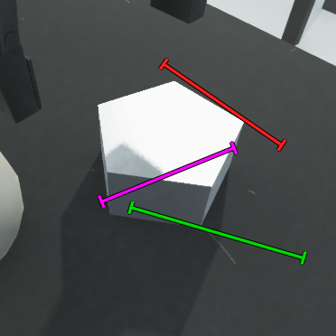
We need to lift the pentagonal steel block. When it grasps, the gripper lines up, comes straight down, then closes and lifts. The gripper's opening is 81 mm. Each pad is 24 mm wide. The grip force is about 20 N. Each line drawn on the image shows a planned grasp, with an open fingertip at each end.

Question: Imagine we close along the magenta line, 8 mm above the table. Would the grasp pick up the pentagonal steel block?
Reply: Yes.
